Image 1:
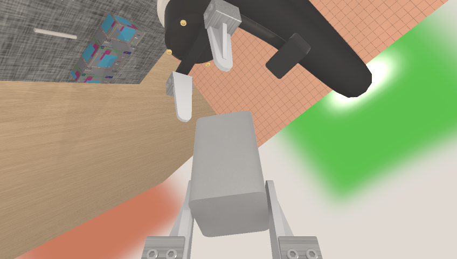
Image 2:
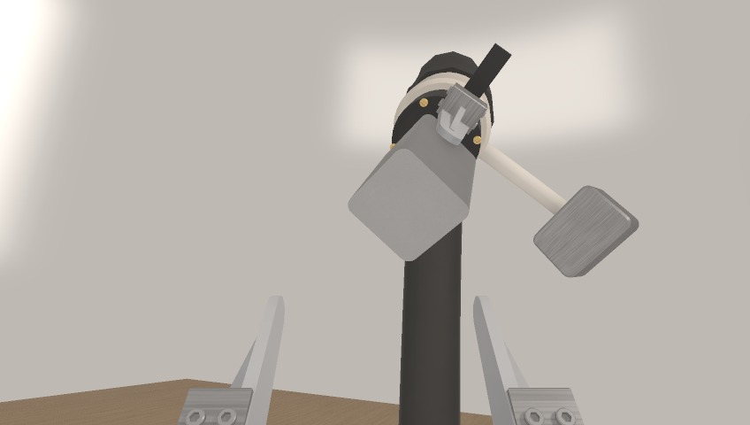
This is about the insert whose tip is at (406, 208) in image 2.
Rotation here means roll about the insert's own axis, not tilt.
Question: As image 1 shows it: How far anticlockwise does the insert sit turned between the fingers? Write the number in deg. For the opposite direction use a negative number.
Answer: 9

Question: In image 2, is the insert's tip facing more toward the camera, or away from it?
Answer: Toward

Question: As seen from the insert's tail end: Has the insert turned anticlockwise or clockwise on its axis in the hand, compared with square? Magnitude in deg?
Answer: Anticlockwise, 9°

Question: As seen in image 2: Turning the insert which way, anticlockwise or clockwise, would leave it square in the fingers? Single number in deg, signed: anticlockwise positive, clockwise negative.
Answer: 9
